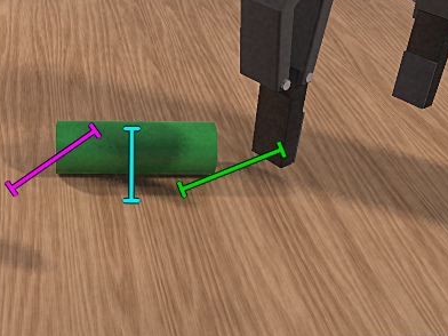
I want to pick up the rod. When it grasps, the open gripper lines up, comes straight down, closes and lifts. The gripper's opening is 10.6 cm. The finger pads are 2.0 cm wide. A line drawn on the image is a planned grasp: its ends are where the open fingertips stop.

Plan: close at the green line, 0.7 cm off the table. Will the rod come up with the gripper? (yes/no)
no
